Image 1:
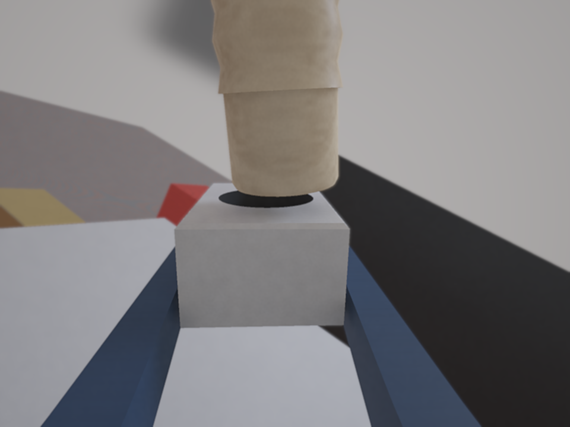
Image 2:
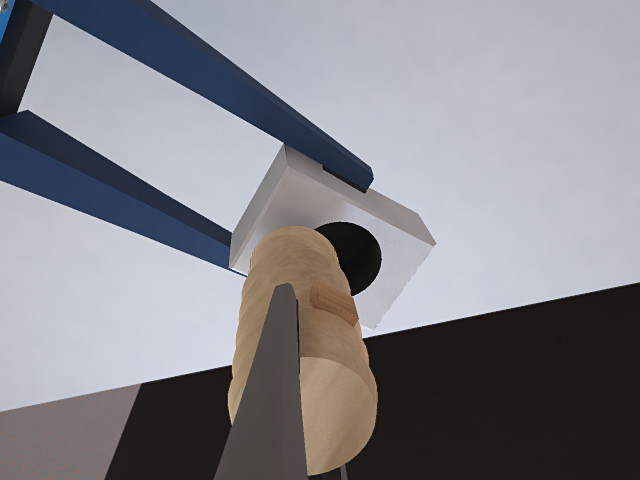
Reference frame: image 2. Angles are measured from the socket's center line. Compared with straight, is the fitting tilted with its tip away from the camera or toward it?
It's tilted with its tip away from the camera.

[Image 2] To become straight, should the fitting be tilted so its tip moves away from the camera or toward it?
It should be tilted so its tip moves toward the camera.

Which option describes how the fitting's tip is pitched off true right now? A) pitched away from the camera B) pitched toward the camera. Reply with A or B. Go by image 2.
A

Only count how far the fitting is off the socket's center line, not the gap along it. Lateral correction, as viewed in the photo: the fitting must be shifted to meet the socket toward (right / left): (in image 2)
Right

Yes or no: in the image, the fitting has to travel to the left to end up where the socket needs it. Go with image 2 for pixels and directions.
No

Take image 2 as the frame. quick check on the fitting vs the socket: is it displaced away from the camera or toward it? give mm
toward the camera, 6 mm

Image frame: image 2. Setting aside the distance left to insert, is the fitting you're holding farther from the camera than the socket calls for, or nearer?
Nearer

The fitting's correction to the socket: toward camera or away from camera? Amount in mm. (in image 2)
Away from camera, 6 mm.
